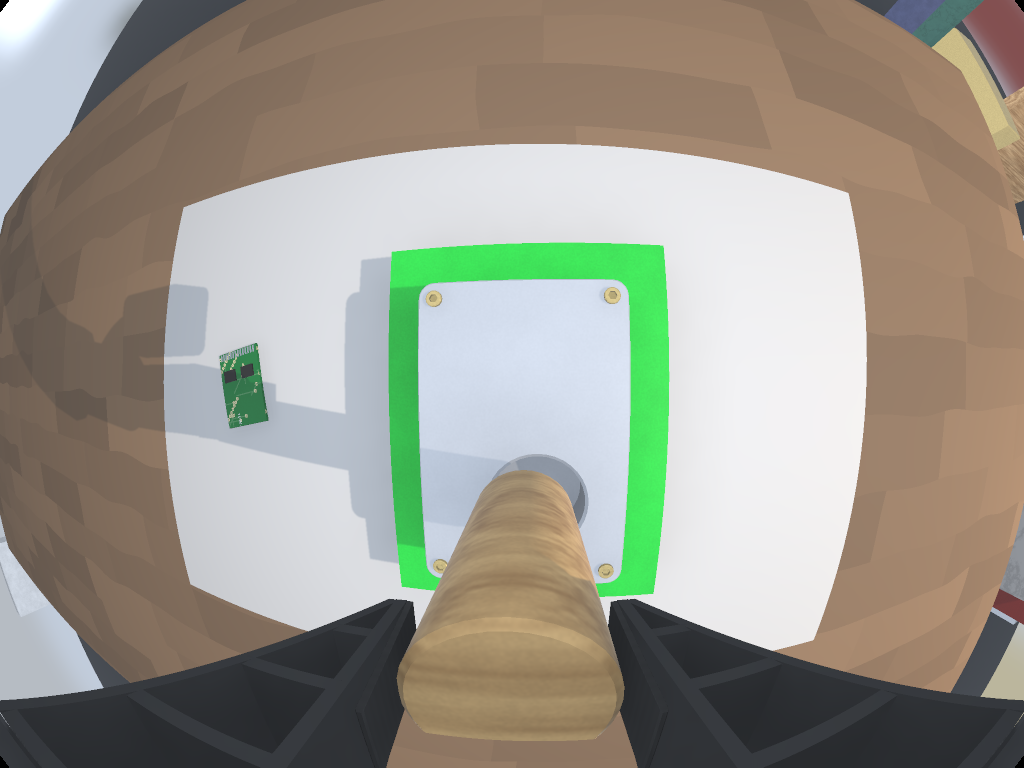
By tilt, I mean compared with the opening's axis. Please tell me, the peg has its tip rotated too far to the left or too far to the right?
Too far to the left.
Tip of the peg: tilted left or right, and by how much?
Left by 2.0°
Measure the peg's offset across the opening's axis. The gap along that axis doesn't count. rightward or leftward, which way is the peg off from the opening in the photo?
leftward
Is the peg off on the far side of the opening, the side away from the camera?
Yes
